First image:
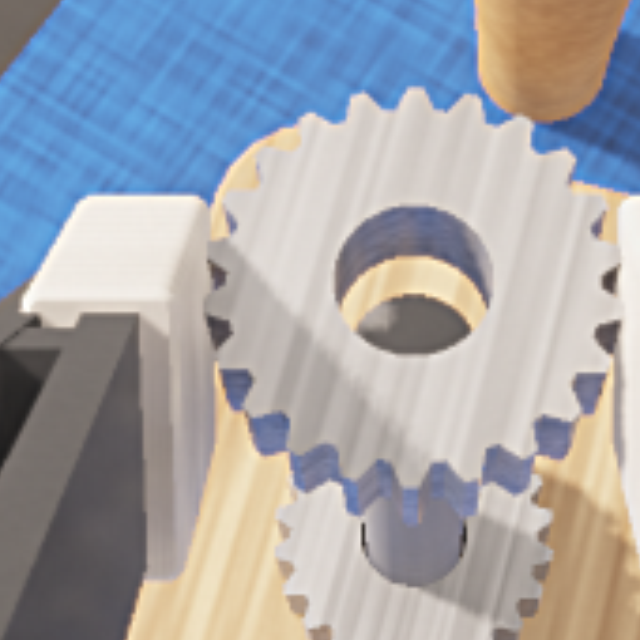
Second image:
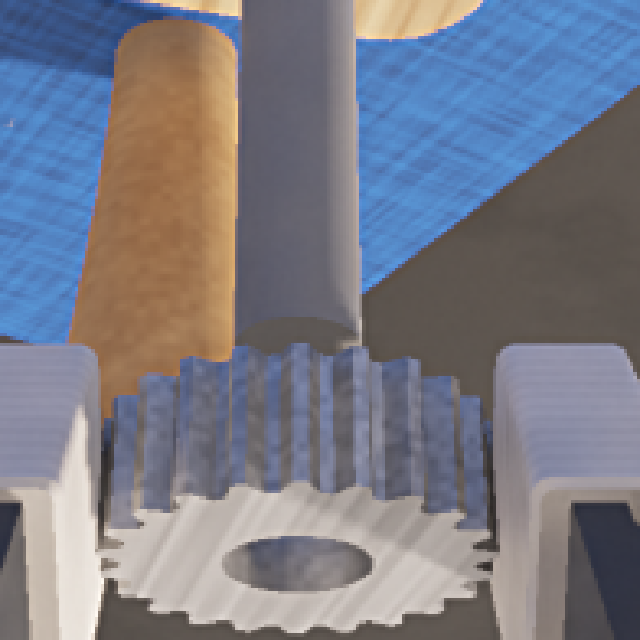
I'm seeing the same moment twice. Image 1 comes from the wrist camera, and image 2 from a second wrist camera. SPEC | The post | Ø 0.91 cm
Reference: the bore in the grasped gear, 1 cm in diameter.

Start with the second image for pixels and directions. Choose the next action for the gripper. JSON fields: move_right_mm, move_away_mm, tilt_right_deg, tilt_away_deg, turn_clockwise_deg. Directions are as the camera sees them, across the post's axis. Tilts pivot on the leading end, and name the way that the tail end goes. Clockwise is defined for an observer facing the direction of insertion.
{"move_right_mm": 0.0, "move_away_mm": 0.3, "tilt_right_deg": 0, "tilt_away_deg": 0, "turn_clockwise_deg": 0}
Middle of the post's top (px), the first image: (413, 355)
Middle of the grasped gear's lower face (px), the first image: (413, 327)
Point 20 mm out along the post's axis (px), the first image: (413, 253)
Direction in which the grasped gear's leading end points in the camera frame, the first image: [0.00, 0.40, 0.92]
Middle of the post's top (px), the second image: (297, 348)
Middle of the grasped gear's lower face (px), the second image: (297, 434)
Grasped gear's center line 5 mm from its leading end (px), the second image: (297, 503)
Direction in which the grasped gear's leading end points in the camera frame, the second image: [0.00, -0.84, 0.54]
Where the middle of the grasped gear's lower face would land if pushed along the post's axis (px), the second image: (297, 346)
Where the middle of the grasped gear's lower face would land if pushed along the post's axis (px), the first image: (413, 359)
